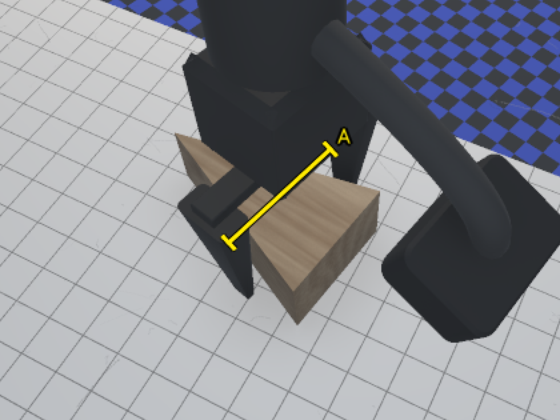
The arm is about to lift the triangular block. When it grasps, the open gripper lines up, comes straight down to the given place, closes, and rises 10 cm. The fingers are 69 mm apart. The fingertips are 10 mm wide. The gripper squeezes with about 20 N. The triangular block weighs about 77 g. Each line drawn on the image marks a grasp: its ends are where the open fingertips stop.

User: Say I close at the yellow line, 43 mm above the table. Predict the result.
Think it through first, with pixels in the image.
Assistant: Open fingertips: (228, 242) and (330, 149)
Way in: clear.
Between the pads: nothing. They close 5 mm short of it.
Answer: The fingers miss it, and close on air.
